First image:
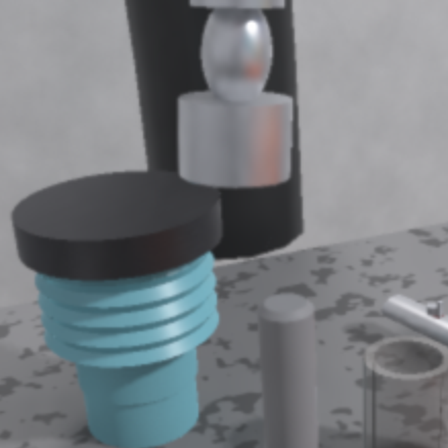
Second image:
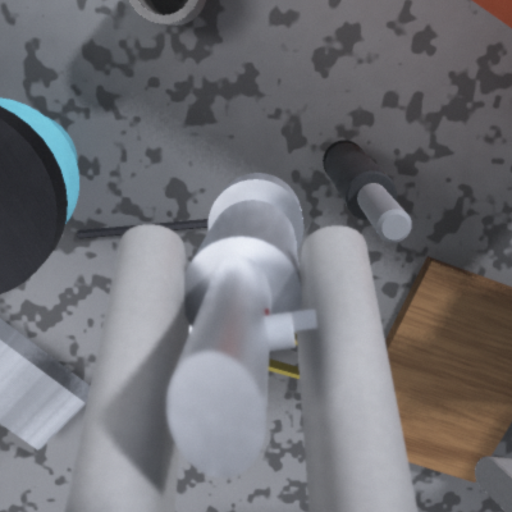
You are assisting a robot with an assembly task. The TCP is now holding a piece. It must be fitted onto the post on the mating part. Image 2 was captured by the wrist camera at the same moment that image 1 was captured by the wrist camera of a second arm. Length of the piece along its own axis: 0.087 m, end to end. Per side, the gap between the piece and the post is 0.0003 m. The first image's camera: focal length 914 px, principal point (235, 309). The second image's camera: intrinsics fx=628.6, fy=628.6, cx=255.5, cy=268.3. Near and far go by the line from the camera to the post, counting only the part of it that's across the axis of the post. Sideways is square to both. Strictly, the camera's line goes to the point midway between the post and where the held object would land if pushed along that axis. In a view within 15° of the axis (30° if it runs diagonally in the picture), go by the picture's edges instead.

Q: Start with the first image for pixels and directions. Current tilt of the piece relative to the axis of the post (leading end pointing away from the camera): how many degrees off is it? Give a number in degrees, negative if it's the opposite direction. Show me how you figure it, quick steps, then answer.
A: Leading end at (234, 175)
20 mm back along its center line: (236, 49)
If it were straight, that would be at (226, 51)
The difference has a component of 2.1 px farther from the camera
At about 1.16 px/mm, that's 2.1 / 1.16 = 1.8 mm
Its rear end leans asin(1.8 / 20) = 5° that way, so its leading end points closer to the camera
Final answer: -5

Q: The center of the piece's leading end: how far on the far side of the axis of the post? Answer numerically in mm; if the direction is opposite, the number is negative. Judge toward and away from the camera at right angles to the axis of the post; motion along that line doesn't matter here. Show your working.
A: The first image: leading end at (234, 175), post at (285, 302)
The second image: leading end at (258, 216), post at (395, 227)
Let g be the gap along the axis, d the offset away from the first image's camera, and s the offset to the right in the first image
s ≈ -6.5 mm
In the first image it looks 21.1 mm out along the axis: 0.9 g + 0.43 d + 0.01 s = 21.1
In the second image it looks -18.8 mm out along the axis: 0.36 g - 0.81 d - 0.45 s = -18.8
Solving: g = 8.8 mm, d = 30.7 mm
Final answer: 30.7

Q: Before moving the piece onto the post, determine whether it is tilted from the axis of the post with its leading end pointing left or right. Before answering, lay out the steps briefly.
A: Leading end at (234, 175)
20 mm back along its center line: (236, 49)
If it were straight, that would be at (226, 51)
The difference has a component of 10.5 px right
At about 6.45 px/mm, that's 10.5 / 6.45 = 1.6 mm
Its rear end leans asin(1.6 / 20) = 5° that way, so its leading end points left
Final answer: Left
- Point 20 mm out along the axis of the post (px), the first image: (278, 161)
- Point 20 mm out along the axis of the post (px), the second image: (418, 256)
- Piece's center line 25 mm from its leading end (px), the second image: (252, 241)
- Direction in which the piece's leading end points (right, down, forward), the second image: [0.04, -0.25, 0.97]
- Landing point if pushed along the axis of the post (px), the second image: (257, 205)
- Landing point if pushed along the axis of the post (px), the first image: (238, 226)

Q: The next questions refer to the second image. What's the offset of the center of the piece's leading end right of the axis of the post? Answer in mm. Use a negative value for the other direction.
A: -25.7
